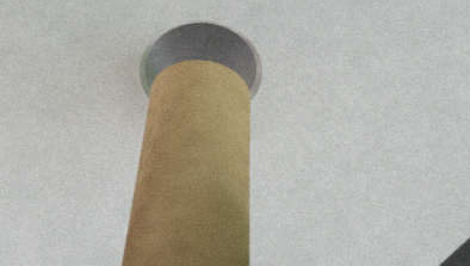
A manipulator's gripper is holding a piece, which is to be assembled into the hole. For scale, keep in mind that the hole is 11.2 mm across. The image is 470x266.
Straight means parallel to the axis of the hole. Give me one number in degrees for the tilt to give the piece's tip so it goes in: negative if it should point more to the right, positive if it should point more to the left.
+4.0°
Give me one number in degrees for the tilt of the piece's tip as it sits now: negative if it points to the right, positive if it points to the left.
-4.0°
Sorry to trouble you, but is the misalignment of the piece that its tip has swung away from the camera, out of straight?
No
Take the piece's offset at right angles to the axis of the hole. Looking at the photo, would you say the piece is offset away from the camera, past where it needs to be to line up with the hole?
Yes
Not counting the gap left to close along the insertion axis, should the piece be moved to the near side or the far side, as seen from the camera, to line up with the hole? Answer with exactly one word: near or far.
near
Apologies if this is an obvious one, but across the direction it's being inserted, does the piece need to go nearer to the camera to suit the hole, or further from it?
nearer
